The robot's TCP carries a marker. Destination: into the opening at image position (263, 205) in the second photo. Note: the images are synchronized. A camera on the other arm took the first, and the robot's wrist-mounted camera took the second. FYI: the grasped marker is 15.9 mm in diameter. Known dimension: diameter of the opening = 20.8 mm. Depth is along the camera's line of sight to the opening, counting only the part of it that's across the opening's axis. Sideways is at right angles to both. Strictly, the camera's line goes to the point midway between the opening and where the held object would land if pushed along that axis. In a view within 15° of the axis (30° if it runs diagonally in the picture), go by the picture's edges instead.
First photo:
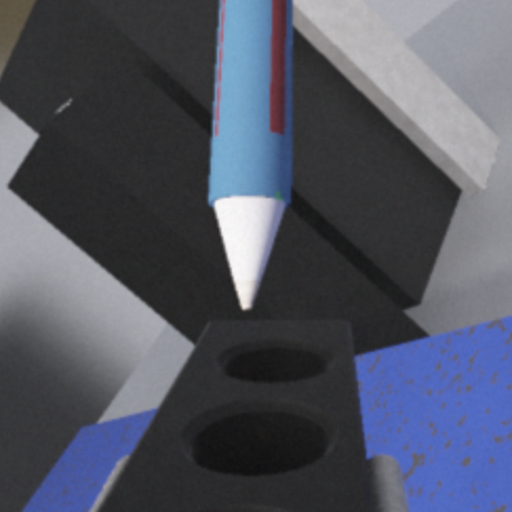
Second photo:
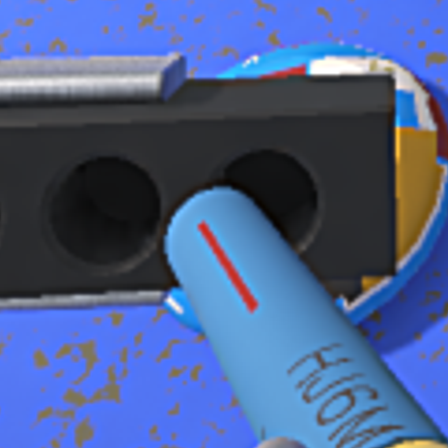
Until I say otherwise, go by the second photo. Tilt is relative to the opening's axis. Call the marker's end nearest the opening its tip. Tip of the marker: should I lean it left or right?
Right.
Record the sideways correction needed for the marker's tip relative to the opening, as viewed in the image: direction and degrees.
Right, 17°
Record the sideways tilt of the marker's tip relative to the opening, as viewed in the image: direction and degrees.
Left, 17°
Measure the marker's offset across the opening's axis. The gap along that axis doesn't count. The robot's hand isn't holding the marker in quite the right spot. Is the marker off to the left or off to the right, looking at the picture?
It's off to the left.
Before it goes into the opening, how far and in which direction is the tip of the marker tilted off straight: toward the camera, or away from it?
9° away from the camera
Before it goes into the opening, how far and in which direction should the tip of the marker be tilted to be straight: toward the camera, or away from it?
9° toward the camera
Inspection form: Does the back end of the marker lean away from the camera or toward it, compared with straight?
The back end leans 9° toward the camera.
